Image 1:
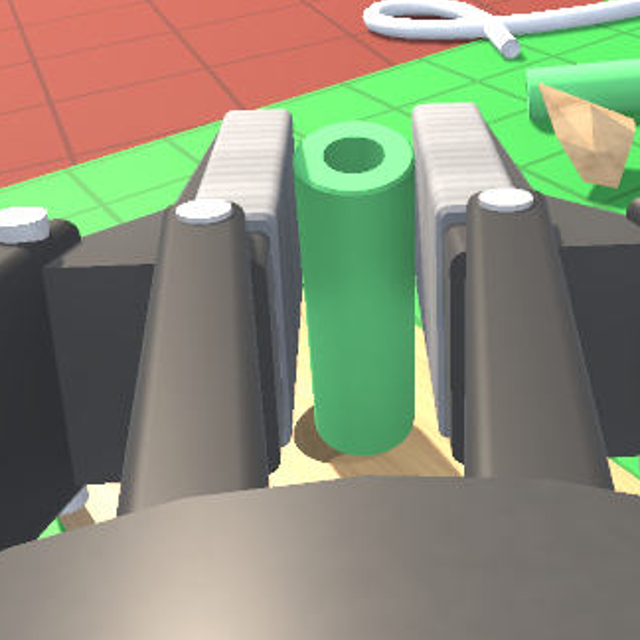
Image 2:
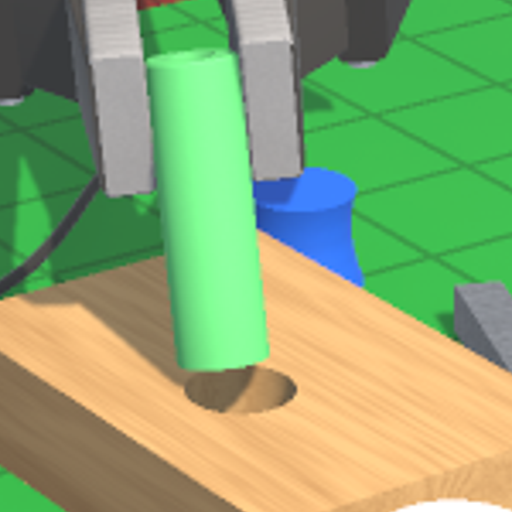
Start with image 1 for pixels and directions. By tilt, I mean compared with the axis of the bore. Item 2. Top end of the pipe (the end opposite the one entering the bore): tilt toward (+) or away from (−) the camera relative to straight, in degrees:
14°

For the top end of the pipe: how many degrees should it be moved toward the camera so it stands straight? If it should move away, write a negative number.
-14°

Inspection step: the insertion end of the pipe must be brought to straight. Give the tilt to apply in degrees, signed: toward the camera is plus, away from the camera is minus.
14°

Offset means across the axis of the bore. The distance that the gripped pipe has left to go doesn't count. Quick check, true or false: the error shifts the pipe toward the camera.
True

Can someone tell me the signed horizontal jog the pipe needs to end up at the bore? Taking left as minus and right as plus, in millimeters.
-2.1 mm

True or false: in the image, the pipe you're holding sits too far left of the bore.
False

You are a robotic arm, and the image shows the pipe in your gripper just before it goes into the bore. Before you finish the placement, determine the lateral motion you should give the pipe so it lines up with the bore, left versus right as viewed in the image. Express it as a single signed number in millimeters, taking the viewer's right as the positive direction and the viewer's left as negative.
-2.1 mm

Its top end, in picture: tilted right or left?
right
